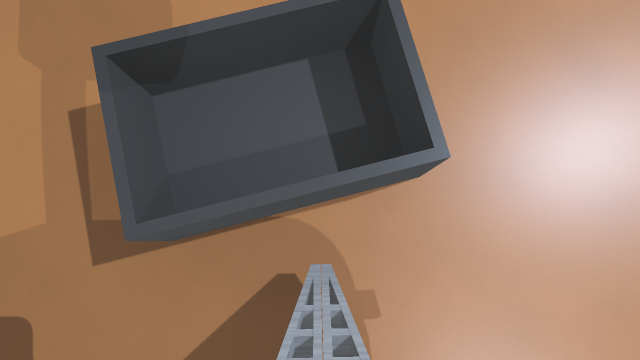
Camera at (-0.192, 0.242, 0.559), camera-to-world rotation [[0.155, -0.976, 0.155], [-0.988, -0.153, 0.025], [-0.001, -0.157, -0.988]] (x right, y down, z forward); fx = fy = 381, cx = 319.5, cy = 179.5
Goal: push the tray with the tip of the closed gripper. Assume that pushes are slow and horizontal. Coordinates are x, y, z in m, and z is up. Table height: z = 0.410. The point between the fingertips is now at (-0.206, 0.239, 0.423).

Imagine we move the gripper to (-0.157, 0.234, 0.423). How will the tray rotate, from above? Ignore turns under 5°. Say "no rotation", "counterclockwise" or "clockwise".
counterclockwise

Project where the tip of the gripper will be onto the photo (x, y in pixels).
(354, 148)

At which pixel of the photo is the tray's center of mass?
(275, 123)

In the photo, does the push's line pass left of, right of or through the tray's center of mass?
Right of it

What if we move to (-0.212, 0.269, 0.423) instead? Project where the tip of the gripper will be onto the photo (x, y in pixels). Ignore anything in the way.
(233, 287)

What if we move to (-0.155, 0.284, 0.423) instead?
(223, 125)

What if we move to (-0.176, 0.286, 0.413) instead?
(213, 182)
